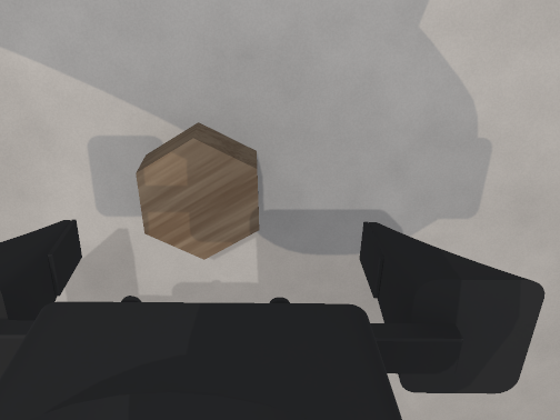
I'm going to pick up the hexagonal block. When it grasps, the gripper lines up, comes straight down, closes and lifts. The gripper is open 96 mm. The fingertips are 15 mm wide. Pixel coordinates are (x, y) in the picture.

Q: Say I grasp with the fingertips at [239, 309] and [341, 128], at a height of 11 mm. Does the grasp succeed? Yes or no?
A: No
